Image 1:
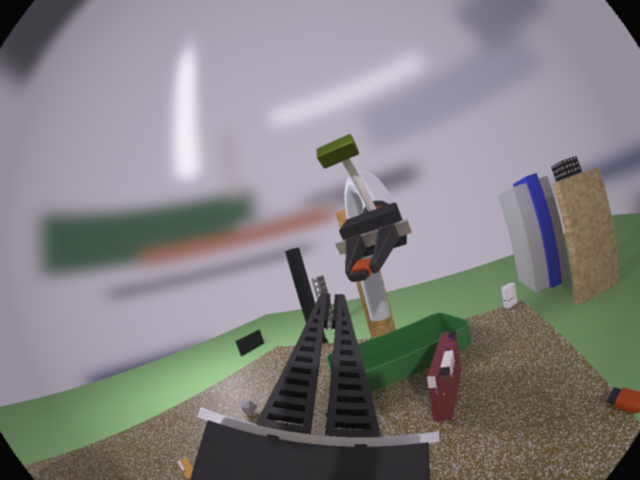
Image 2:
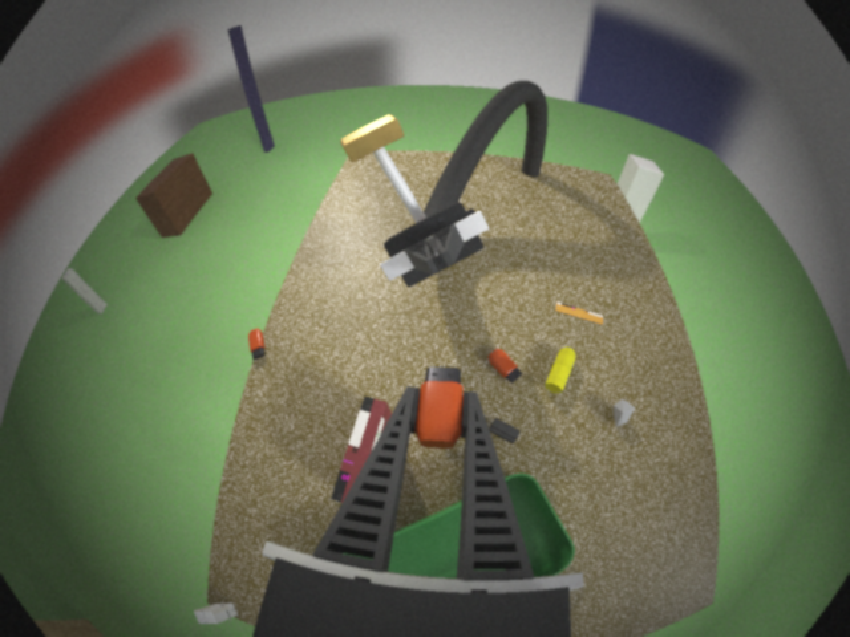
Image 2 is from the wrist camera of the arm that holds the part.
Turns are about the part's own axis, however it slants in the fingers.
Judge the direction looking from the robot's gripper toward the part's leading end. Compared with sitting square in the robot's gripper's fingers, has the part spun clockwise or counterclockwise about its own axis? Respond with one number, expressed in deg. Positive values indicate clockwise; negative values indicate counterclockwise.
-5
